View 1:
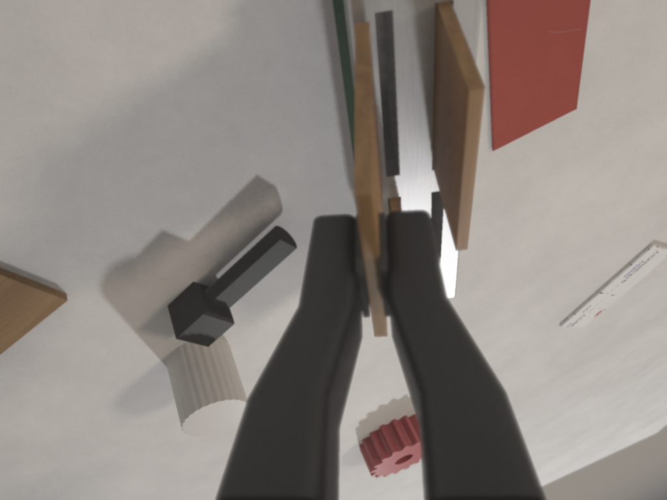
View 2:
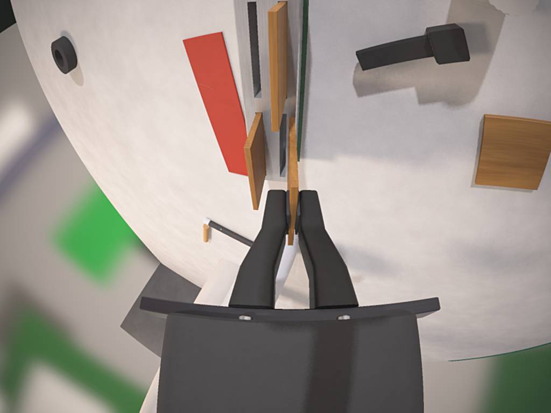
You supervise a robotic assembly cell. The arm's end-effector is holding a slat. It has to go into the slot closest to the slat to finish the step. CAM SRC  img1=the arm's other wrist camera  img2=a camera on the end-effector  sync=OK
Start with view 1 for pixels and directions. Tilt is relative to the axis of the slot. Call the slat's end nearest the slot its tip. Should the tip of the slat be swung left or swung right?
It should be swung left.

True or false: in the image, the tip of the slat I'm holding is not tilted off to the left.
True

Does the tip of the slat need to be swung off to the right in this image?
No.

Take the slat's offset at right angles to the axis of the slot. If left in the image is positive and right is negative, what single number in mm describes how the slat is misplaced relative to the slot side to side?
+5.1 mm

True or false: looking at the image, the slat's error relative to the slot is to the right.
False

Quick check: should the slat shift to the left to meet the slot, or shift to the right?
It should shift to the right.
